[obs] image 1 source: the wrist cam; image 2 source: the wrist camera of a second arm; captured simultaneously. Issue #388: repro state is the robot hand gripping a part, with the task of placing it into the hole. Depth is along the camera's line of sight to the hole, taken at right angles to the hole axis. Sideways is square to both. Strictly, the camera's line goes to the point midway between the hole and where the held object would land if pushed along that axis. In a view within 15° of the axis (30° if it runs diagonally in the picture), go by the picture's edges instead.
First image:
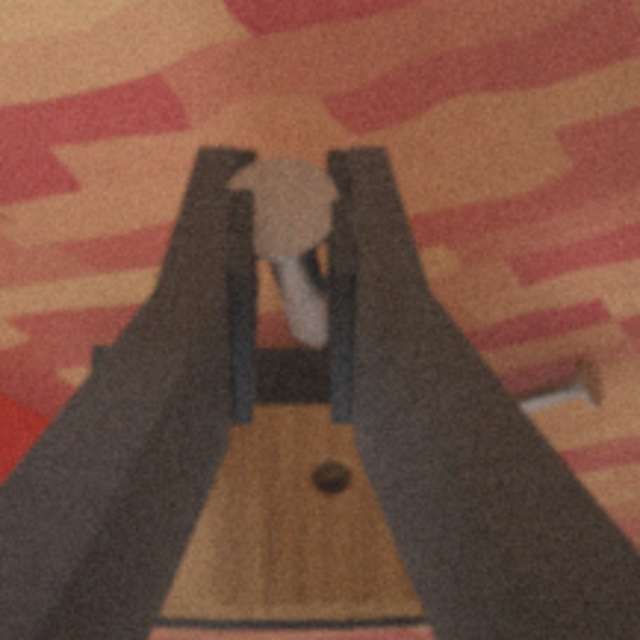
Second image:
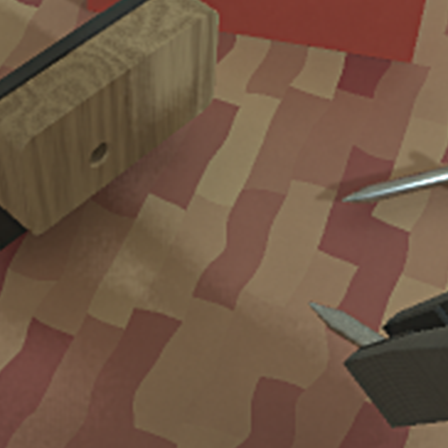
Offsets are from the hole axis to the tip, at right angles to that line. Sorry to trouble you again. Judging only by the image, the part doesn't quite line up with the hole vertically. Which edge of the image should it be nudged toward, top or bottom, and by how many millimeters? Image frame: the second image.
Bottom, 2.9 mm
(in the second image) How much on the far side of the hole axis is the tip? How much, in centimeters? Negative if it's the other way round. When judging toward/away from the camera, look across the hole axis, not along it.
-0.35
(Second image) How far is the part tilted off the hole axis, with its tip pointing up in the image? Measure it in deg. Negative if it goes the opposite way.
-5
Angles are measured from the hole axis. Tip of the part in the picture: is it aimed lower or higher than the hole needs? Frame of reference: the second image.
lower
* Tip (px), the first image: (318, 346)
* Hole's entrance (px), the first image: (331, 475)
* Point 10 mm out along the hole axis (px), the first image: (330, 458)
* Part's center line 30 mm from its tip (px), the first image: (288, 240)
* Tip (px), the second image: (309, 302)
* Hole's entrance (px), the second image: (100, 154)
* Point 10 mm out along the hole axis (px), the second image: (127, 176)
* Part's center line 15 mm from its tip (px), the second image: (363, 337)
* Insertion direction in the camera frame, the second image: [-0.73, -0.54, 0.41]
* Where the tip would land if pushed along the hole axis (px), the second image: (102, 141)
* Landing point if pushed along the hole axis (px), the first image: (326, 499)
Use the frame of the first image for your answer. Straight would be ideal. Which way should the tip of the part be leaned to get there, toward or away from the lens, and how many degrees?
Toward the lens, 2°
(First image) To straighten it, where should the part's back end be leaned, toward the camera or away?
It should be leaned away from the camera.
